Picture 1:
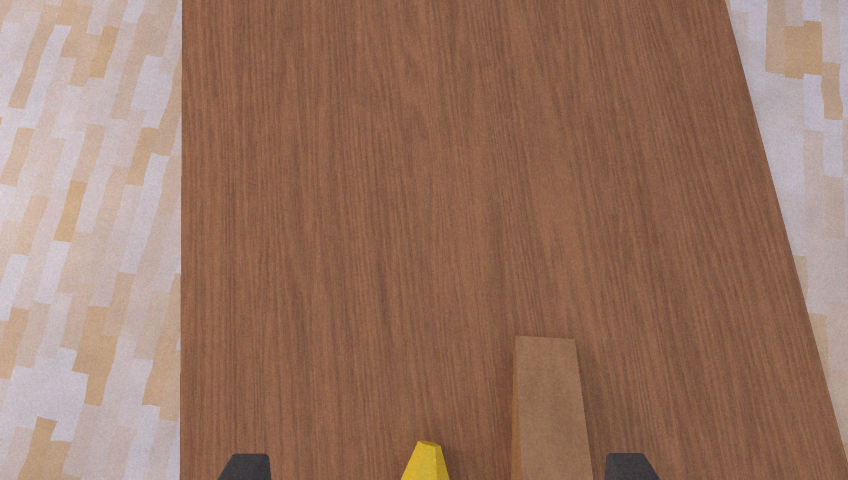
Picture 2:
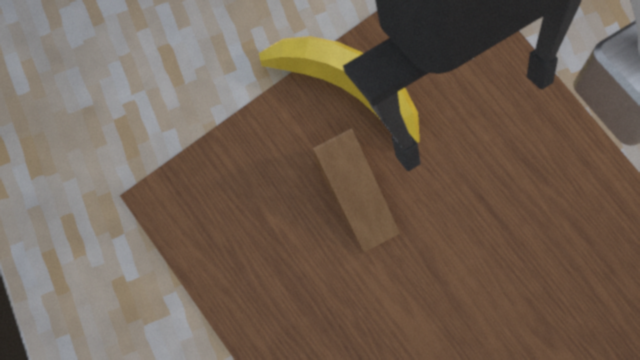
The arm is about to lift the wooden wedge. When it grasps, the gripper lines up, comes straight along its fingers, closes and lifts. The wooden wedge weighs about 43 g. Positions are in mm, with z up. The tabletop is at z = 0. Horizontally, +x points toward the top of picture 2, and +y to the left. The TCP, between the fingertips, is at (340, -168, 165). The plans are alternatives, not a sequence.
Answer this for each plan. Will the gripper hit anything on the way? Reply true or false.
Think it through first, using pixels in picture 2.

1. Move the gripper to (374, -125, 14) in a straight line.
Path of the gripper's tip: (474, 119) to (372, 126)
Height above the table: 165 mm to 14 mm
After 129 mm, a finger hits the wooden wedge at (337, 146).
Answer: true

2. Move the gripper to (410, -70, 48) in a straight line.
Path of the gripper's tip: (474, 119) to (304, 70)
Height above the table: 165 mm to 48 mm
Nothing is in the way.
Answer: false
